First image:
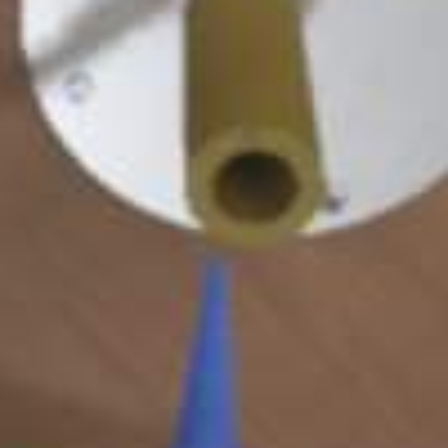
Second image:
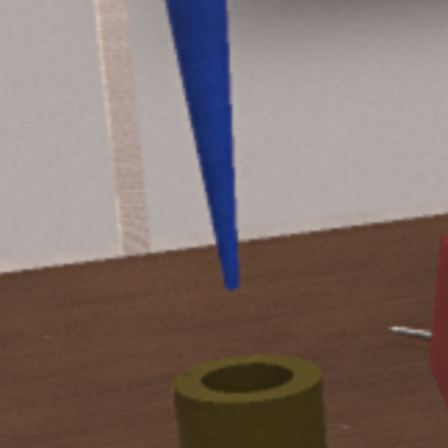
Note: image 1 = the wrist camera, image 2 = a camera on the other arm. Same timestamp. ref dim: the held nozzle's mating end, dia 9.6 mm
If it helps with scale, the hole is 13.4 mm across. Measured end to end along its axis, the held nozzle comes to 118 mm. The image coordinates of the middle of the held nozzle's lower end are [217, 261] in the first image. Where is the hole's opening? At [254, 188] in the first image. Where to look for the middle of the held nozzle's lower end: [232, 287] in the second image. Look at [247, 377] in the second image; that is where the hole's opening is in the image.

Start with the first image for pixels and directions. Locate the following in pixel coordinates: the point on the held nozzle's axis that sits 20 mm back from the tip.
[211, 351]

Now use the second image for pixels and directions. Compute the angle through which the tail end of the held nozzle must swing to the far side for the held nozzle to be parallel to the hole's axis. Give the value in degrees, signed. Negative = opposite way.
2.8

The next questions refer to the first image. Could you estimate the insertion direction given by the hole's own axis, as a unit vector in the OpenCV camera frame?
[0.00, -0.62, 0.79]

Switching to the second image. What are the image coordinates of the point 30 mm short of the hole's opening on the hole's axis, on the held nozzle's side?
[229, 171]

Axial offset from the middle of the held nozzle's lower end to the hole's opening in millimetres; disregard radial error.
15.2 mm

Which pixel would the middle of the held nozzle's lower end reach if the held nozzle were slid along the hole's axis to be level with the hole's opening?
[241, 392]

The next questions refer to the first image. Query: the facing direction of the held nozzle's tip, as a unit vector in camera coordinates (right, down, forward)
[0.06, -0.61, 0.79]

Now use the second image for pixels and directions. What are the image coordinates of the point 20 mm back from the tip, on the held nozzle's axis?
[214, 144]

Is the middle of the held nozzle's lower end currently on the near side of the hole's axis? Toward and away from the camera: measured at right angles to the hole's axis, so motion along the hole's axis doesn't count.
yes

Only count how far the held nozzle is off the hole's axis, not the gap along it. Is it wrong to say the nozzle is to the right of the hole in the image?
Yes

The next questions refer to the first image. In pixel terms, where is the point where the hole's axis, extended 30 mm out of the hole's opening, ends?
[265, 314]

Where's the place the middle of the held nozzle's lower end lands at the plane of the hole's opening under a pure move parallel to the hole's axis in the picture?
[214, 200]

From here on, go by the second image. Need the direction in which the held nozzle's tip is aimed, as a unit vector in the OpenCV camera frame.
[0.14, 0.94, 0.31]
